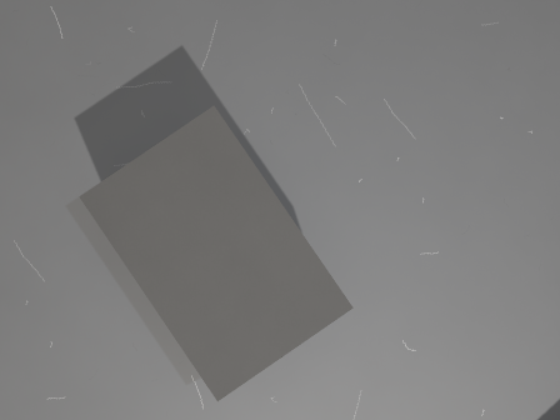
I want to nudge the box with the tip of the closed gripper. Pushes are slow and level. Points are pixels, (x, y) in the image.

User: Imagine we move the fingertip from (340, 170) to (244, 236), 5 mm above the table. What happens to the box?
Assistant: It slides along with almost no turn.
